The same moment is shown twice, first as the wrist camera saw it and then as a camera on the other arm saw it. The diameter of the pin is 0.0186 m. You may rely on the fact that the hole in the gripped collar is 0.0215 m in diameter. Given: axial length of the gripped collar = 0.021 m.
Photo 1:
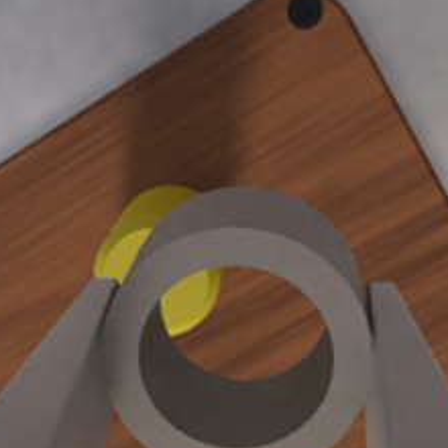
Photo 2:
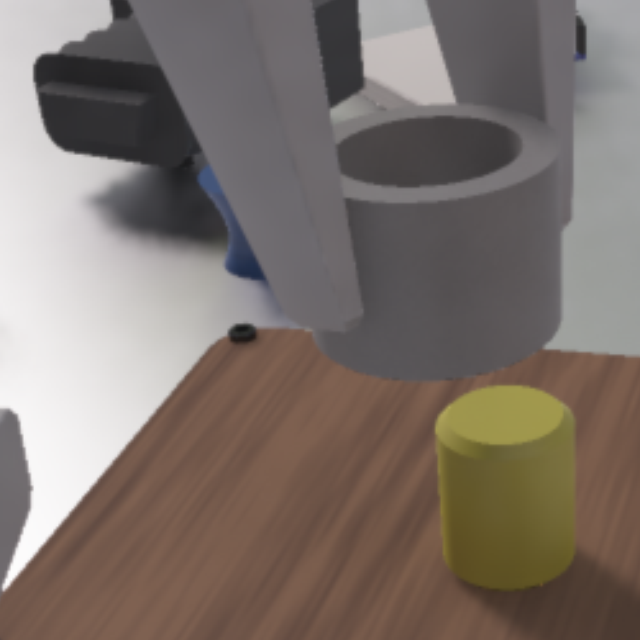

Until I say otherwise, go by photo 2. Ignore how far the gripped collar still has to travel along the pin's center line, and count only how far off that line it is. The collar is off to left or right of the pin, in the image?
Left
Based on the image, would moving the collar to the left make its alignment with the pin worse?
Yes
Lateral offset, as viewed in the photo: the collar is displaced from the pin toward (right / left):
Left
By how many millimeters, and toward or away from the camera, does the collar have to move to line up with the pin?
12 mm away from the camera.
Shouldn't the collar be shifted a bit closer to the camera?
No
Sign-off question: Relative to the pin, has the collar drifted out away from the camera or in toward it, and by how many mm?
In toward the camera, 12 mm
